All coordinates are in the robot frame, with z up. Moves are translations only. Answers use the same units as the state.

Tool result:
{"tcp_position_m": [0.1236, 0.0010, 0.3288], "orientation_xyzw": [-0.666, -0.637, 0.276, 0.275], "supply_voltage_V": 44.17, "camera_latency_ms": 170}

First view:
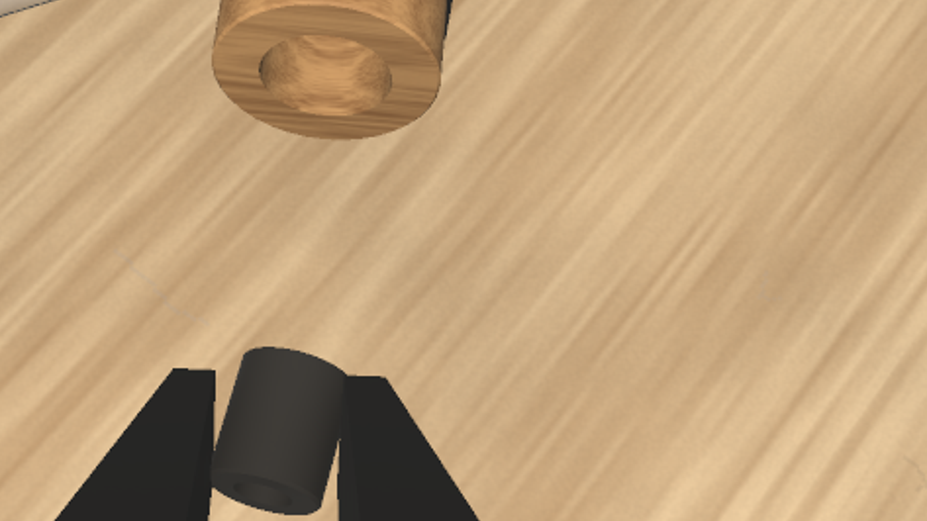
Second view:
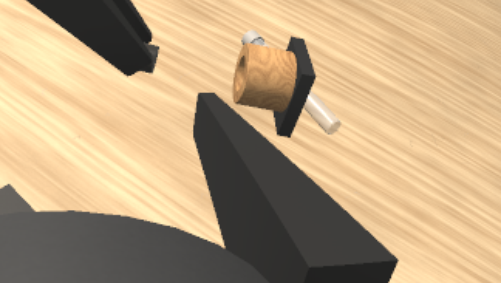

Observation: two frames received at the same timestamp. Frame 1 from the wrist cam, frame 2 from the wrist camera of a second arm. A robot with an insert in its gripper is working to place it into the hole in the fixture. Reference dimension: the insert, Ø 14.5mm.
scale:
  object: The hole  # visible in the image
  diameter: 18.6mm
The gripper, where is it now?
[0.1236, 0.0010, 0.3288]
